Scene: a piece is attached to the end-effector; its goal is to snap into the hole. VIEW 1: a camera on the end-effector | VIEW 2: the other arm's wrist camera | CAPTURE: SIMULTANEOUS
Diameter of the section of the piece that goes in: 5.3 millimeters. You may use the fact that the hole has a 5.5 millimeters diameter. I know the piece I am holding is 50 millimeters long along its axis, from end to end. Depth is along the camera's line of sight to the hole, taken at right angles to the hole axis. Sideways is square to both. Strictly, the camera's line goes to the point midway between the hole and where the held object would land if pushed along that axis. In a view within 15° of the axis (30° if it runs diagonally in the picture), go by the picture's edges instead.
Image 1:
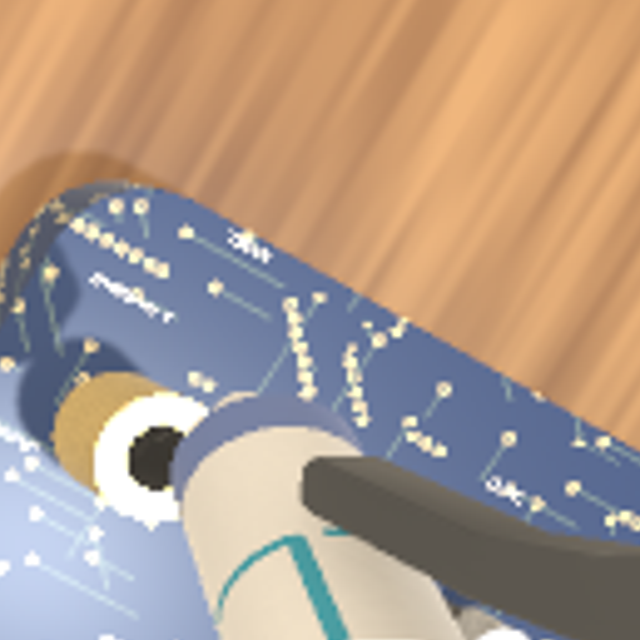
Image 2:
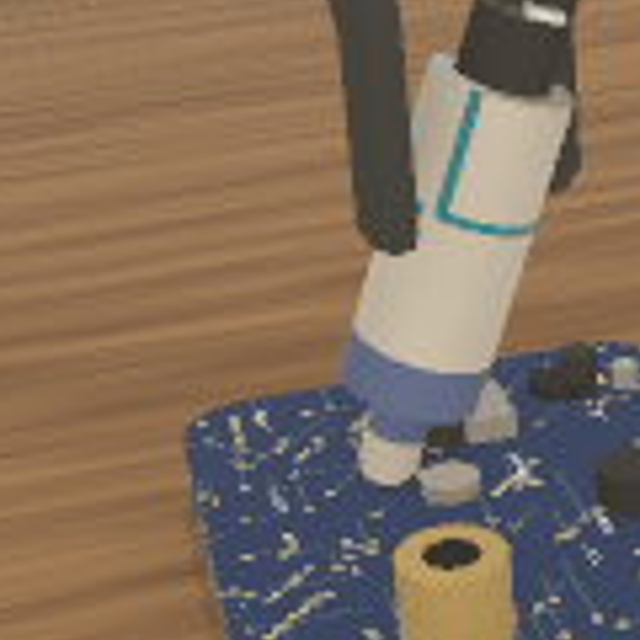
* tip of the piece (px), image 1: (240, 414)
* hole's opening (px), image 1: (159, 458)
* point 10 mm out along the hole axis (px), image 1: (215, 490)
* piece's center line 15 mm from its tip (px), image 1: (285, 520)
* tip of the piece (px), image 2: (382, 474)
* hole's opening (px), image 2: (451, 553)
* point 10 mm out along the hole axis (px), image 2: (442, 455)
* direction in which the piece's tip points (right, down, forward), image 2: [-0.28, 0.91, 0.30]
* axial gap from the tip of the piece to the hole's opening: 10.0 mm
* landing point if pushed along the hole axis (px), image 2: (392, 573)
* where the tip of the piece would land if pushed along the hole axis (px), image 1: (182, 387)

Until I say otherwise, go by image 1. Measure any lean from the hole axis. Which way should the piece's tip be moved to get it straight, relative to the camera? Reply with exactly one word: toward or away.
toward

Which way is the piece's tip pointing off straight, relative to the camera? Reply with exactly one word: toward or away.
away

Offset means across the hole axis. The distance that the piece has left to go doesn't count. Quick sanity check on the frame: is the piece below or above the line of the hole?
Above

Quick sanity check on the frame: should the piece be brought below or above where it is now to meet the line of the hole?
Below

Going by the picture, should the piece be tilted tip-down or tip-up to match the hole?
tip-down

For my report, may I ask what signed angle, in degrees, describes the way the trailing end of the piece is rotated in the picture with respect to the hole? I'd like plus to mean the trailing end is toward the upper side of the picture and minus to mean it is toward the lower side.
-19.9°

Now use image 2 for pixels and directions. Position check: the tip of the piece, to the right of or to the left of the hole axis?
left

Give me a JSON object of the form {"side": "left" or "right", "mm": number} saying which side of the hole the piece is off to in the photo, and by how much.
{"side": "left", "mm": 5.4}
